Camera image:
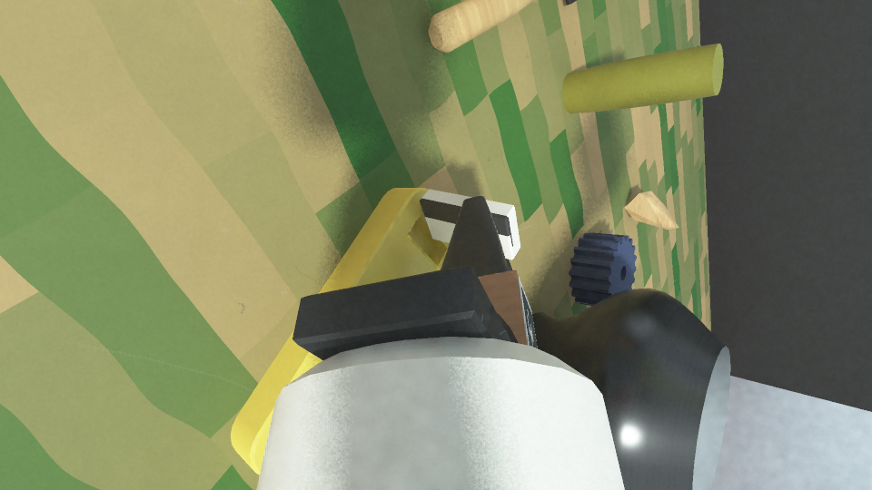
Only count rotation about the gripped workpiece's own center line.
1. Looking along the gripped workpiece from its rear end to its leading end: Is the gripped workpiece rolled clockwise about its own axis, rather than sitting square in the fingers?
yes
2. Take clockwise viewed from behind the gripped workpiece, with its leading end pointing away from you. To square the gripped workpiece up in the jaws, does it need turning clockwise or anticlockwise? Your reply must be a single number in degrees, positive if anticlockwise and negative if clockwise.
11
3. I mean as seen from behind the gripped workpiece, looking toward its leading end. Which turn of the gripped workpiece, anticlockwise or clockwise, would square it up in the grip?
anticlockwise
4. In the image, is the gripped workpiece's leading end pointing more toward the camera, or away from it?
away
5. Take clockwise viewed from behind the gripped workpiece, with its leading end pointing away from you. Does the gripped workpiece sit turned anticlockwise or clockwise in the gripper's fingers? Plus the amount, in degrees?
clockwise, 11°
